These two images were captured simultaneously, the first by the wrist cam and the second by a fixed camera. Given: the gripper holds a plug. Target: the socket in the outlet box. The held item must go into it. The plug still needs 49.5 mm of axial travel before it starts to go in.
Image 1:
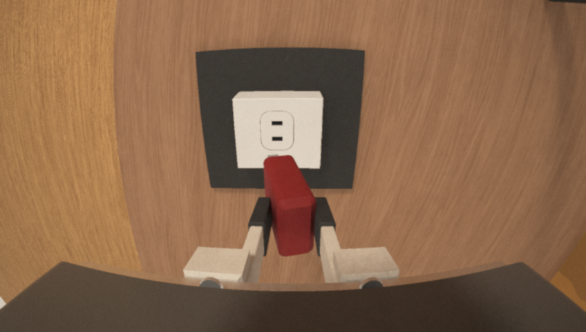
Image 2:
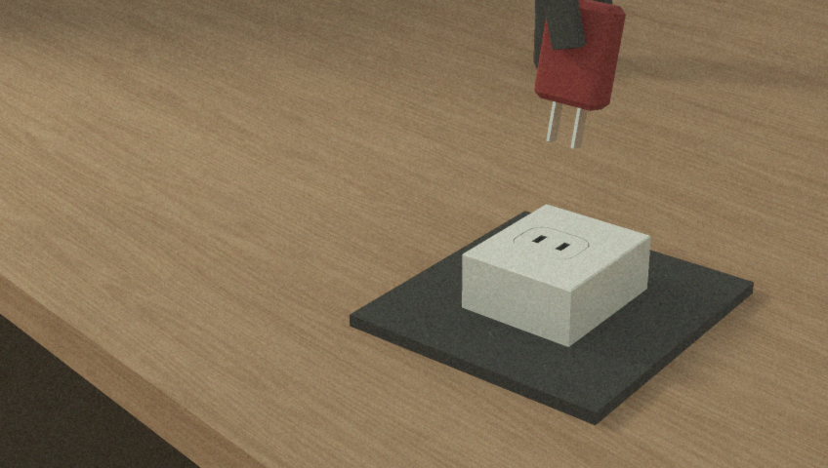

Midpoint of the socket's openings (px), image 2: [551, 242]
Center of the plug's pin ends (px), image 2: [563, 144]
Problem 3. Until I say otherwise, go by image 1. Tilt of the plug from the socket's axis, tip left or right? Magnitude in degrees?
Left, 13 degrees
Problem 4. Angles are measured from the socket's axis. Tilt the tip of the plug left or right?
Right
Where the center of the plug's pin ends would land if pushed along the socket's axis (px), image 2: [559, 245]
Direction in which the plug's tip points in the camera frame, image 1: [-0.23, -0.45, 0.87]
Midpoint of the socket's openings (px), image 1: [277, 131]
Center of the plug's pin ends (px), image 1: [273, 165]
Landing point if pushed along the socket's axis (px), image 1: [277, 136]
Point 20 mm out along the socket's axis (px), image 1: [275, 140]
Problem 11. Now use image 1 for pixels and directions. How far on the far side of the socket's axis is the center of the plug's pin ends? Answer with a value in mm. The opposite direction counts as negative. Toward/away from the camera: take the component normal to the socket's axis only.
4.3
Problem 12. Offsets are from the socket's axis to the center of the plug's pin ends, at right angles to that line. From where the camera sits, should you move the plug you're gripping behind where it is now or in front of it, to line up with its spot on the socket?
In front
